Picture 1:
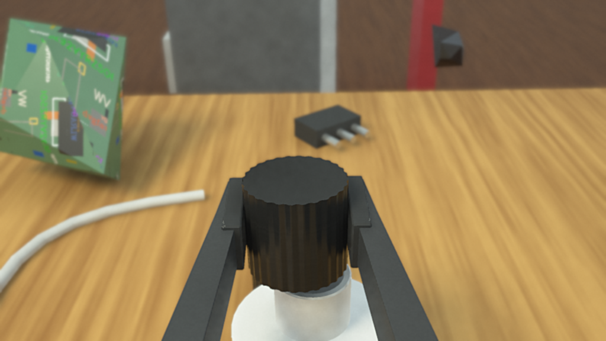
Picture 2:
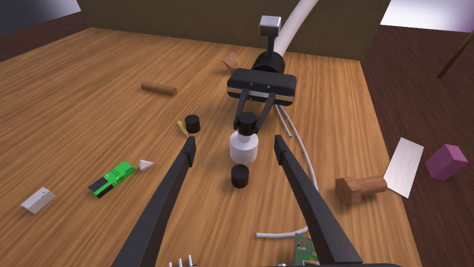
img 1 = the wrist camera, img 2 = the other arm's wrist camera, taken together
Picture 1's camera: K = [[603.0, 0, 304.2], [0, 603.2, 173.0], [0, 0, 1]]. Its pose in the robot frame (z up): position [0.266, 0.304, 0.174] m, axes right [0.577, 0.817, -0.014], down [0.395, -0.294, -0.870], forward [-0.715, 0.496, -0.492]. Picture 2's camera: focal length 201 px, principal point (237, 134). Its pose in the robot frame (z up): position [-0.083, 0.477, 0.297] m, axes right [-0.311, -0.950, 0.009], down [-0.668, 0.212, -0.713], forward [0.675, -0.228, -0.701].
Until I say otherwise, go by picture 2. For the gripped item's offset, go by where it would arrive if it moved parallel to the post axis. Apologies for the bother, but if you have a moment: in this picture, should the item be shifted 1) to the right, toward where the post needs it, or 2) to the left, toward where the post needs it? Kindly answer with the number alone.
2
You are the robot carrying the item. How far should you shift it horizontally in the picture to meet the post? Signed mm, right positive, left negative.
-4.2 mm
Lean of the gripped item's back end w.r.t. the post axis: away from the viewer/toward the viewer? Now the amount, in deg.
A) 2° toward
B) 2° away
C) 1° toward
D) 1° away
A
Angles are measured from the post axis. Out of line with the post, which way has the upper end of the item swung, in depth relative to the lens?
Toward the lens
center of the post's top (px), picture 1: (312, 272)
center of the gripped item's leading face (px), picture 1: (298, 261)
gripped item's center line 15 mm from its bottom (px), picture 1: (296, 218)
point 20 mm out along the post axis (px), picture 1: (311, 216)
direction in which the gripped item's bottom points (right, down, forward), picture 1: [0.02, 0.89, 0.46]
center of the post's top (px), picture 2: (244, 131)
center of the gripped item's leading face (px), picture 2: (246, 129)
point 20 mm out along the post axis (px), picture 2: (244, 122)
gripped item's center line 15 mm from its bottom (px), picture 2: (247, 123)
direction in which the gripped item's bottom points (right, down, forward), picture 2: [-0.01, 0.68, 0.73]
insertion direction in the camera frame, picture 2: [-0.01, 0.71, 0.70]
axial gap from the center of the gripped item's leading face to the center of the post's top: 4.4 mm
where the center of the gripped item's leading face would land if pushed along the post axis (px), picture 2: (246, 131)
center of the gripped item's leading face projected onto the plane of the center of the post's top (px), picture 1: (298, 273)
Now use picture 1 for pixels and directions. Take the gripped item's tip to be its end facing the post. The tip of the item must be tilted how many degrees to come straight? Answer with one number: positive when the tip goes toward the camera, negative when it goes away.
-2°
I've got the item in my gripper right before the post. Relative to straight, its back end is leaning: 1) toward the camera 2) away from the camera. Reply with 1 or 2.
2
